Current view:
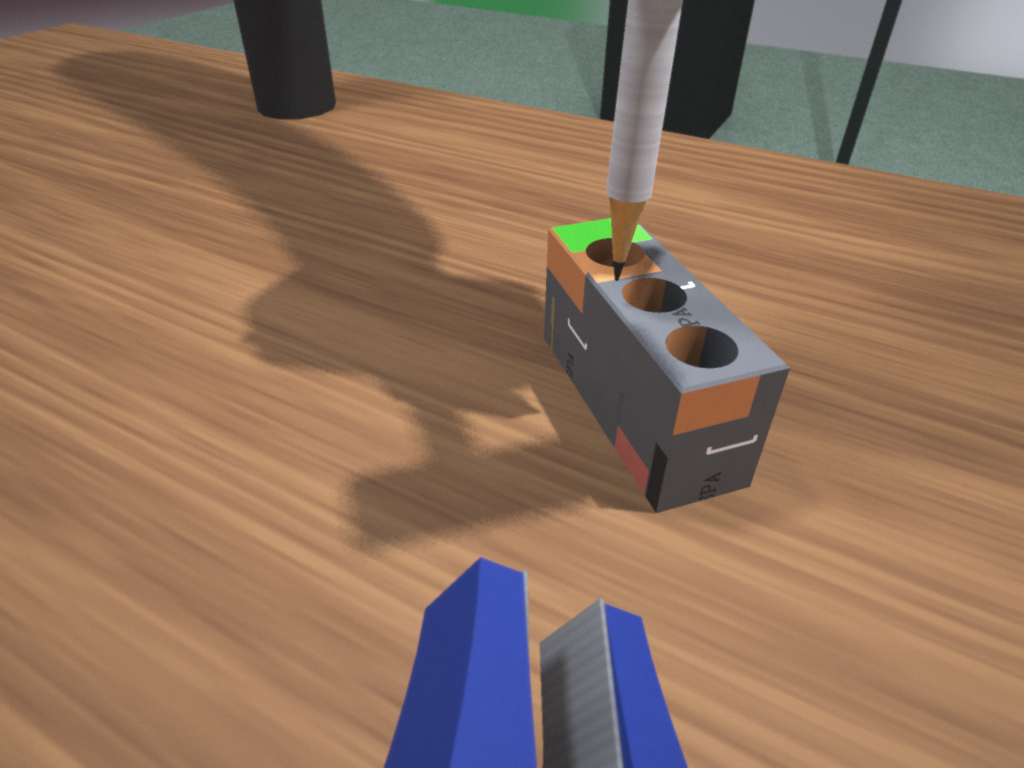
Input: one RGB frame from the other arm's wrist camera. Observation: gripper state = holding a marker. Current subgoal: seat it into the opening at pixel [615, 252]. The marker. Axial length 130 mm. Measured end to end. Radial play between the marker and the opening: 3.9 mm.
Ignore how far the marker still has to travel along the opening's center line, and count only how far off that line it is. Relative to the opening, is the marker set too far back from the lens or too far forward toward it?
Too far forward toward the lens, 32.3 mm.
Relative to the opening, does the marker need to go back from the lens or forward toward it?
Back from the lens, 32.3 mm.
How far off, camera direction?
32.3 mm too close to the camera.
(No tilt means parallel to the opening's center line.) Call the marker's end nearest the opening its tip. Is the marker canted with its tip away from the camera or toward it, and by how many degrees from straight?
Tip toward the camera, 2.0°
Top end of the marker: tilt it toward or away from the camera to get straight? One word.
toward
